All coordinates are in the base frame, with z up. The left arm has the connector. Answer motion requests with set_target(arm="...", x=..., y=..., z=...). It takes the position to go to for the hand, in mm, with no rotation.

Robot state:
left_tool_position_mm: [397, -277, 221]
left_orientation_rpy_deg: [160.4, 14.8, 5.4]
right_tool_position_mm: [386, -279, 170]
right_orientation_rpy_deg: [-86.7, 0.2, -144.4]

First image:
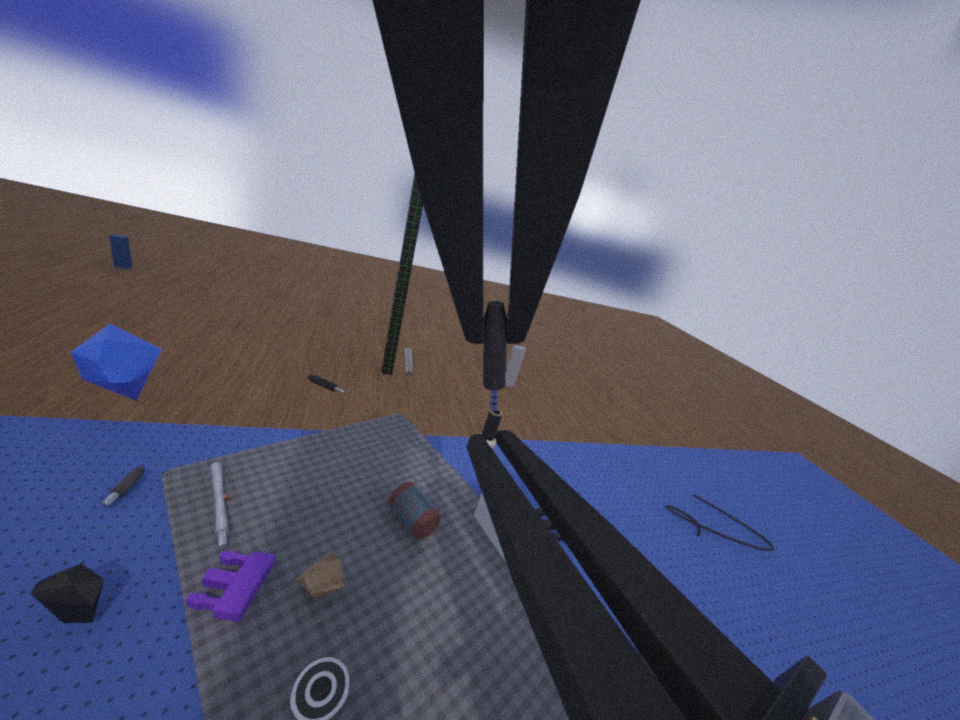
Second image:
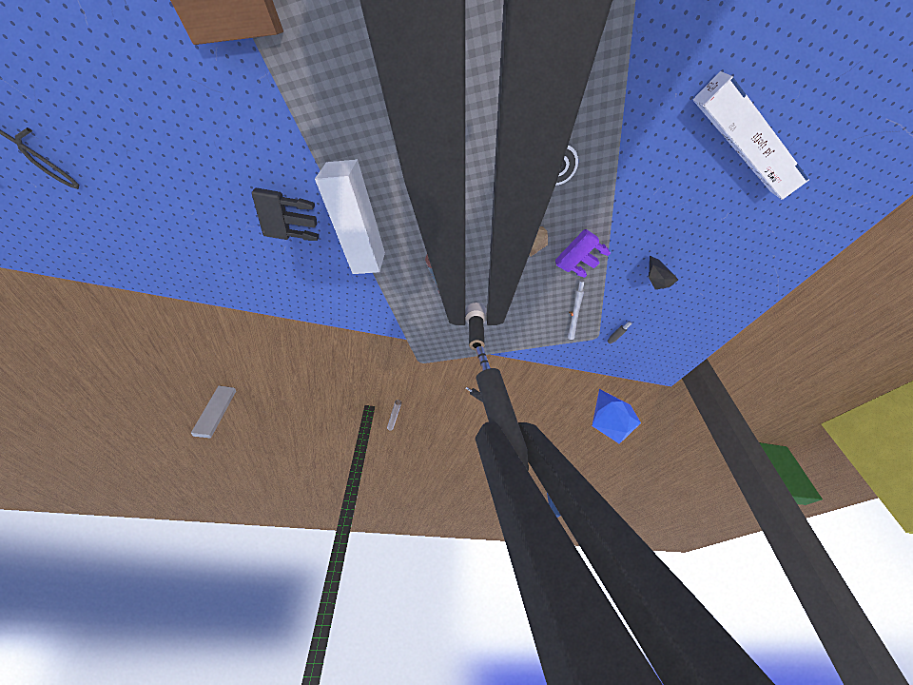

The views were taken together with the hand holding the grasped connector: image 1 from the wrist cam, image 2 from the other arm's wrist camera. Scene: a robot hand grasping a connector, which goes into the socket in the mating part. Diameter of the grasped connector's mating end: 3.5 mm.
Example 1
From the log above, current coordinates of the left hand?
[397, -277, 221]
